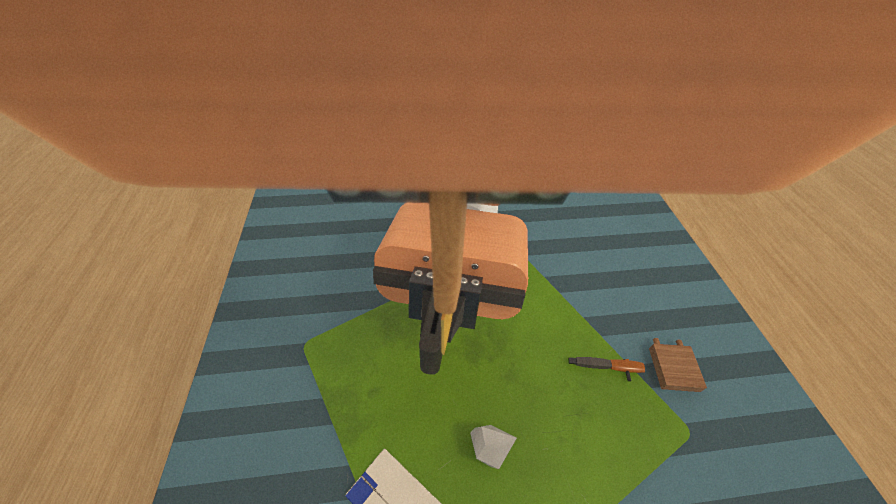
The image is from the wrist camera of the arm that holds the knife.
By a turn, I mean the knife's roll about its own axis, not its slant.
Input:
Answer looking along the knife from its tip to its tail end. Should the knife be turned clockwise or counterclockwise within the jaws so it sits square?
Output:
clockwise

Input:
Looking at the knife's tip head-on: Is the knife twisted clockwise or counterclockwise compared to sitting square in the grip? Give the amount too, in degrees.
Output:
counterclockwise, 11°

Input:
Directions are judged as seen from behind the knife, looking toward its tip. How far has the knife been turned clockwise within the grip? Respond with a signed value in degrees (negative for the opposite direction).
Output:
11
